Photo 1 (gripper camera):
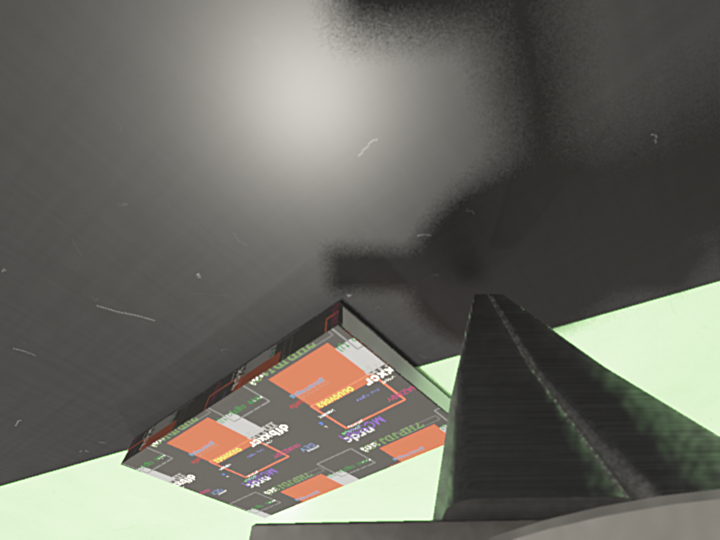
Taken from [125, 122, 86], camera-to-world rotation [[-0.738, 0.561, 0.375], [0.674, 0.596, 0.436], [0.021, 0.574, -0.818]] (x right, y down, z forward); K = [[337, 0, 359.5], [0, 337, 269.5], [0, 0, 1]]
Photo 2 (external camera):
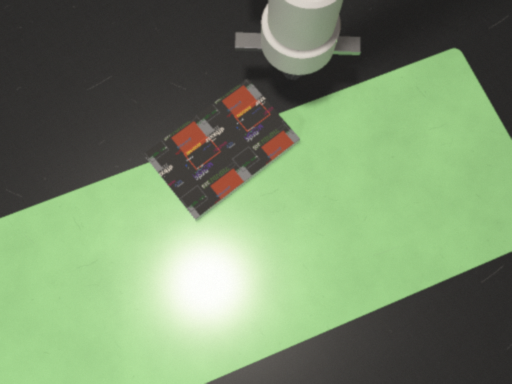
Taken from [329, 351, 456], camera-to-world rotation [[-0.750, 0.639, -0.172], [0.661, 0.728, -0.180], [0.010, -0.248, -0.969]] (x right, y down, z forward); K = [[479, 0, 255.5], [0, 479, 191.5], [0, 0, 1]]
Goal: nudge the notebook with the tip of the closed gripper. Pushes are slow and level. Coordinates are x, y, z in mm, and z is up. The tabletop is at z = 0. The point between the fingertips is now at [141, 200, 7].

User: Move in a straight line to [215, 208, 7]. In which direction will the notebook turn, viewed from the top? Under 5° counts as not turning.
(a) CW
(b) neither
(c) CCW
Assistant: b
